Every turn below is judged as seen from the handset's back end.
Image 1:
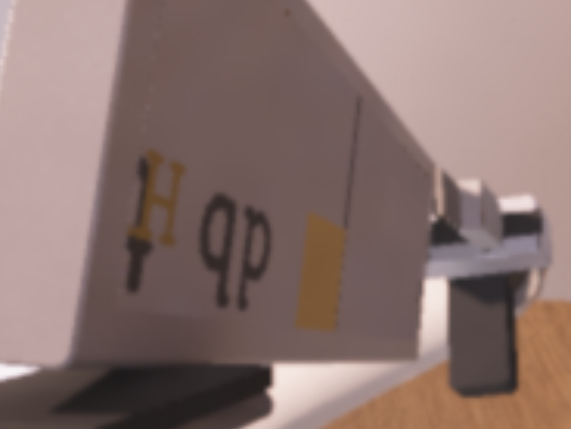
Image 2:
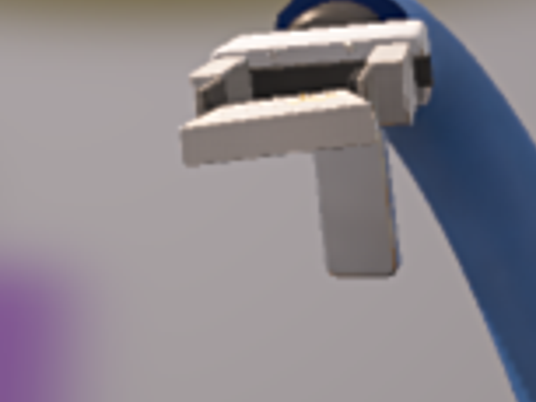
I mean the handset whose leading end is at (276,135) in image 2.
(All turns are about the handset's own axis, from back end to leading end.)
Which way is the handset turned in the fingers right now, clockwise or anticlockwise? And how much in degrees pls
Clockwise, 4°
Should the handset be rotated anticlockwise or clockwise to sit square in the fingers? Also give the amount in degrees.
Anticlockwise, 4°
